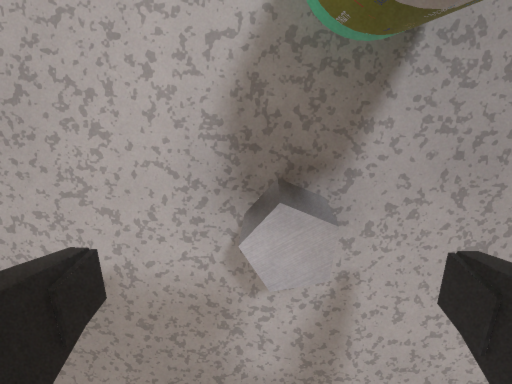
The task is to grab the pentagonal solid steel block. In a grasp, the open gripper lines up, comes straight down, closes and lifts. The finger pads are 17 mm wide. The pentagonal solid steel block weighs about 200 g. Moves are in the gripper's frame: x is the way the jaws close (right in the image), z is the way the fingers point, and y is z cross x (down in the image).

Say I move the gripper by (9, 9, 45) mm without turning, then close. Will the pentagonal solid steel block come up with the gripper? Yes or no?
Yes
